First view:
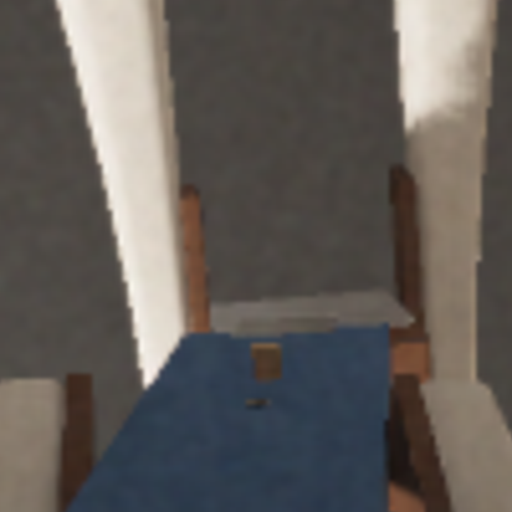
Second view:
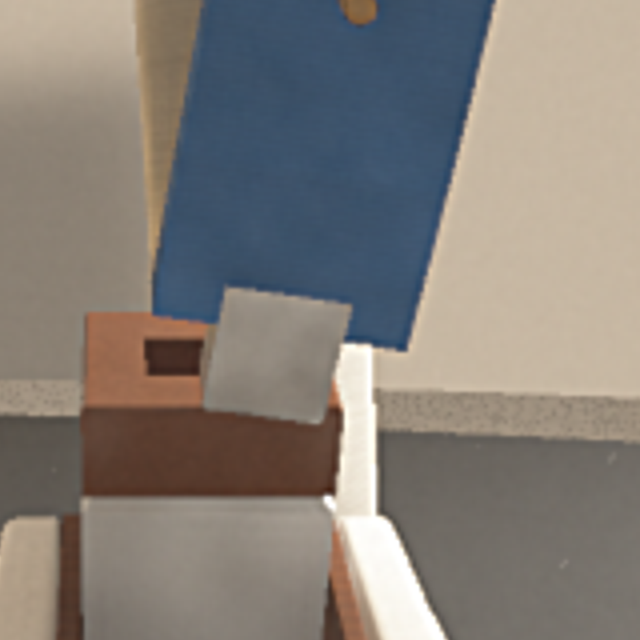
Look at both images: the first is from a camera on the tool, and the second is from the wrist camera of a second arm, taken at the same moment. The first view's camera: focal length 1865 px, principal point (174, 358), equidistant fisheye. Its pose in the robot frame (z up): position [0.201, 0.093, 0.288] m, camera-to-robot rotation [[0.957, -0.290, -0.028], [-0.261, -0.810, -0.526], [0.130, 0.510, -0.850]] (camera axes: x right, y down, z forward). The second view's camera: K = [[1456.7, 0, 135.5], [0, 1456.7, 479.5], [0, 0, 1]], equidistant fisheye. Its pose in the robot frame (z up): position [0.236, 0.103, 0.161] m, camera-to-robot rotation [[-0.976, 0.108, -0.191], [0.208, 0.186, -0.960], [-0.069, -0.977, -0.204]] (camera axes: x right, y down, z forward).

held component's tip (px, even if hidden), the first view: (291, 347)
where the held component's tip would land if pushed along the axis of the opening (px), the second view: (258, 411)
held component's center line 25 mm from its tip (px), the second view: (330, 73)
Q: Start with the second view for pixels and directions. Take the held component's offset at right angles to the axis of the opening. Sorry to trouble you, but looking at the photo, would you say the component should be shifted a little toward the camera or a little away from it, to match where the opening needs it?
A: away
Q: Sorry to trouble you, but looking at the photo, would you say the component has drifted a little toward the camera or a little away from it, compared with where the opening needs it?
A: toward
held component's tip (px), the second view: (259, 397)
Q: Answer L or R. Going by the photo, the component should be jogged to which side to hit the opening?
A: L
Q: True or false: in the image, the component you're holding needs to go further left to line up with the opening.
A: True
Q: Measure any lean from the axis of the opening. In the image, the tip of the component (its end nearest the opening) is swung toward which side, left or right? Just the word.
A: left
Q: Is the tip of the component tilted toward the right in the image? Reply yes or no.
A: no
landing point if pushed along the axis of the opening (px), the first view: (289, 345)
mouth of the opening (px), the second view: (207, 356)
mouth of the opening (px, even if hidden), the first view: (332, 433)
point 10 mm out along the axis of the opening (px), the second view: (211, 238)
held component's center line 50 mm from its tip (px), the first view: (251, 471)
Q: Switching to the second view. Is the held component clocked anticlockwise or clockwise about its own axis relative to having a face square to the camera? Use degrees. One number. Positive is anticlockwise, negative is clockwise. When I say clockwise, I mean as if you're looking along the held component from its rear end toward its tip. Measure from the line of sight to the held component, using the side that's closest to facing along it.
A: 10
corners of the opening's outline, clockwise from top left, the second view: (143, 337), (265, 338), (273, 376), (145, 376)
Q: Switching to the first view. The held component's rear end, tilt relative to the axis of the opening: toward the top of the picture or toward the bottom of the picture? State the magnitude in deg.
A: up, 1°
